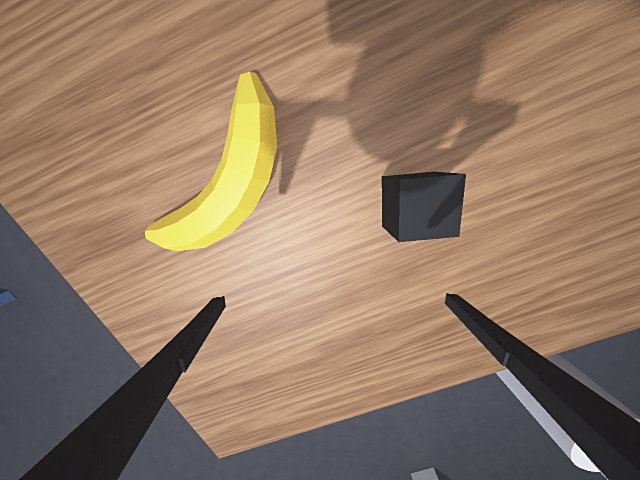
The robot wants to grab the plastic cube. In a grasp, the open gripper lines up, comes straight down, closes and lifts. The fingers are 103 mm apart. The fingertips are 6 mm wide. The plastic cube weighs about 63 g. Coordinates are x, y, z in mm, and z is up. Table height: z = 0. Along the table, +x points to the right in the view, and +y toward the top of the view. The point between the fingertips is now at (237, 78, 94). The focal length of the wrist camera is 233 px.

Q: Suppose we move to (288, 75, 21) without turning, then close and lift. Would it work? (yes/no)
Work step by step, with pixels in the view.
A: Open fingertips: (326, 248) and (458, 247)
Their height above the table: 21 mm
Way in: clear.
Between the pads: nothing. They close 9 mm to the side of it.
Answer: no
